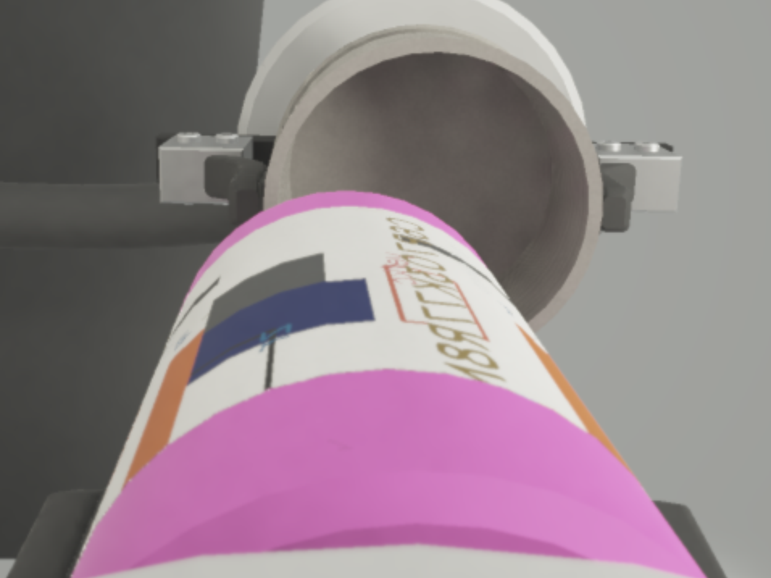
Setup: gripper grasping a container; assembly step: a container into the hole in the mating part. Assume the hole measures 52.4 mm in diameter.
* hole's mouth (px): [433, 209]
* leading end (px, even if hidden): [343, 348]
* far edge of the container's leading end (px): [363, 482]
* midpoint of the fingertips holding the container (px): [367, 517]
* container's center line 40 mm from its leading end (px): [359, 492]
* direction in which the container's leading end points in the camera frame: [-0.05, -0.20, 0.98]
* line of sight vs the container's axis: 22.3°

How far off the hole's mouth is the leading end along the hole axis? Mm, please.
Can't tell exactly from nearly end-on: probably 12 to 27 mm. A look from the side would settle it.
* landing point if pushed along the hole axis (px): [344, 307]
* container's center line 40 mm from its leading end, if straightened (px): [338, 493]

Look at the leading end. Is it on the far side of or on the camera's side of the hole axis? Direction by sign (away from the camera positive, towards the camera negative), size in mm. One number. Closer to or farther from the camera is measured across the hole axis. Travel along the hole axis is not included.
15.1

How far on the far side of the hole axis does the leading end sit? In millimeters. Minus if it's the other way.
15.1

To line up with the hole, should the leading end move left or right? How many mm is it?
right, 17.2 mm

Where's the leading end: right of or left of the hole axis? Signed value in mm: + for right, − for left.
-17.2

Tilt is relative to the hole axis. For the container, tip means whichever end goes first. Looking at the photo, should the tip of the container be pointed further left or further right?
It should be pointed further right.

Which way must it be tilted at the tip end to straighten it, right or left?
right
